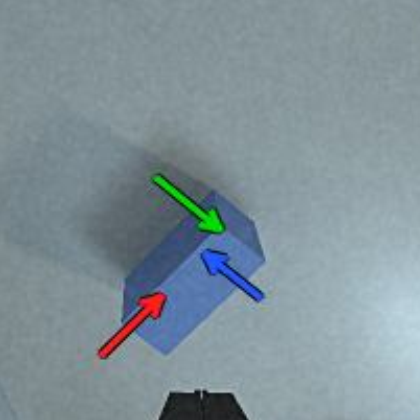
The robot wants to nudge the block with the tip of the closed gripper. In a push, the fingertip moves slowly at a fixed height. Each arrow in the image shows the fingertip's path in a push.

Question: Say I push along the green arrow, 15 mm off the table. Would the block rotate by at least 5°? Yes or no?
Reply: Yes
